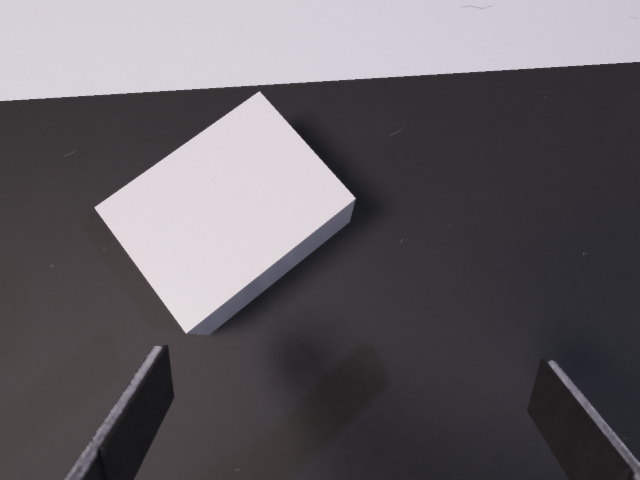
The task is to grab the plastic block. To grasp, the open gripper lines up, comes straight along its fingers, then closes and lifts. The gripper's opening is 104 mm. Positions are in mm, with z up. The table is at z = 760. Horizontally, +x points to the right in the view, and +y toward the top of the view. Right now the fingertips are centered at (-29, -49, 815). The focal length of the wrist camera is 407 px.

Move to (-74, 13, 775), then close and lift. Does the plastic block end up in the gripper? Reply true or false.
true

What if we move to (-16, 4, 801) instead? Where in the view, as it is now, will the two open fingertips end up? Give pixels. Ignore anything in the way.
(234, 210) and (530, 221)

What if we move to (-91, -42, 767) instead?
(58, 344) and (315, 354)

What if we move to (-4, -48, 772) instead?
(271, 360) and (539, 370)

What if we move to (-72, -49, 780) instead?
(86, 365) and (367, 375)

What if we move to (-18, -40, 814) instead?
(212, 340) and (564, 353)

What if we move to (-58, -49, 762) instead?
(145, 362) and (396, 372)

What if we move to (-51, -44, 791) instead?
(133, 351) and (433, 362)

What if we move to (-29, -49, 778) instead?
(205, 364) and (483, 375)
